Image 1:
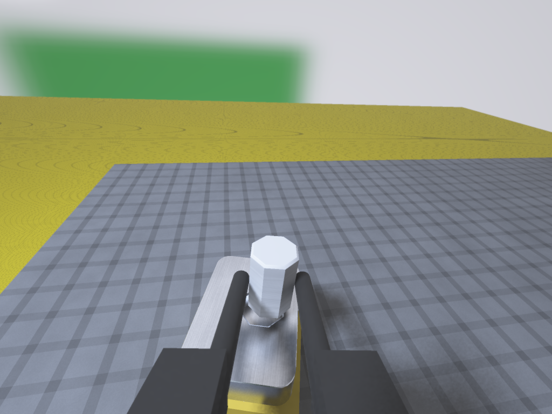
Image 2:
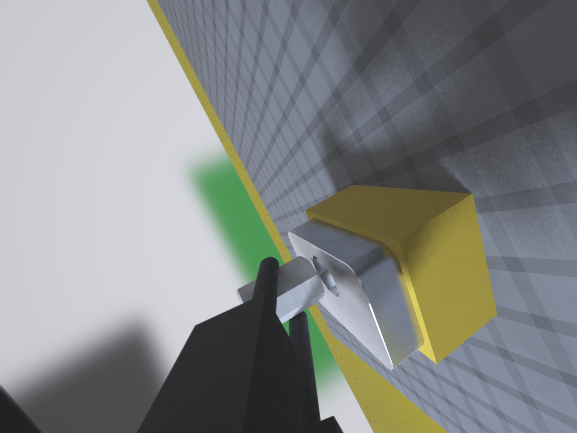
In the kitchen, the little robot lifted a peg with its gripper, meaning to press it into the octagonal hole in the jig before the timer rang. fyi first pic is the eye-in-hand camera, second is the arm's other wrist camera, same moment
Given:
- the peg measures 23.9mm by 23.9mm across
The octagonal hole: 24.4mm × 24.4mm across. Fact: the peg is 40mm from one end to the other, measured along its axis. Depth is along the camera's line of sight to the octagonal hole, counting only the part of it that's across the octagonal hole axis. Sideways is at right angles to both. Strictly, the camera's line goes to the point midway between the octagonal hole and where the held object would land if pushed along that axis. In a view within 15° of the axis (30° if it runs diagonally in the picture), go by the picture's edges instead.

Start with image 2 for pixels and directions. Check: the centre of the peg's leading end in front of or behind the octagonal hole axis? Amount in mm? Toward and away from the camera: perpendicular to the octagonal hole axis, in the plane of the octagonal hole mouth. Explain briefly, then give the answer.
Image 2: tip at (313,275), octagonal hole at (323,276)
Image 1: tip at (269,300), octagonal hole at (262,306)
Let g be the gap along the axis, d the offset away from image 2's camera, and s the offset downward in image 2
s ≈ -3.3 mm
In image 2 it looks 4.7 mm out along the axis: 0.97 g + 0.25 d = 4.7
In image 1 it looks 3.0 mm out along the axis: 0.6 g + 0.73 d - 0.34 s = 3.0
Solving: g = 5.3 mm, d = -1.8 mm
=> in front, 1.8 mm
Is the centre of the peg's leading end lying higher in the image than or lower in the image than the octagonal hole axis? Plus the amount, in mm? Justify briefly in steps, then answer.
Tip at (313,275), octagonal hole at (323,276)
Gap along the axis ≈ 5.4 mm
Pushed straight in, it lands at (321,270)
Its miss has a component of 6.3 px toward the top of the picture
Scale that way ≈ 1.88 px/mm
Offset = 6.3 / 1.88 = 3.4 mm
=> higher, 3.4 mm
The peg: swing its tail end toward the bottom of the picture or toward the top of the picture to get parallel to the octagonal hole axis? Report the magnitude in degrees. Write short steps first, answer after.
Tip at (313,275)
20 mm back along its center line: (280,294)
If it were straight, that would be at (281,295)
The difference has a component of 1.2 px toward the top of the picture
At about 1.96 px/mm, that's 1.2 / 1.96 = 0.6 mm
Its tail end leans asin(0.6 / 20) = 2° that way, so its tip points toward the bottom of the picture
=> down, 2 degrees
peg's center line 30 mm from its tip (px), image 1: (273,263)
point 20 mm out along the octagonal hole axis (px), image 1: (263,283)
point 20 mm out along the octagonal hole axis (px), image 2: (293,295)
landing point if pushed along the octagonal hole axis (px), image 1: (268,306)
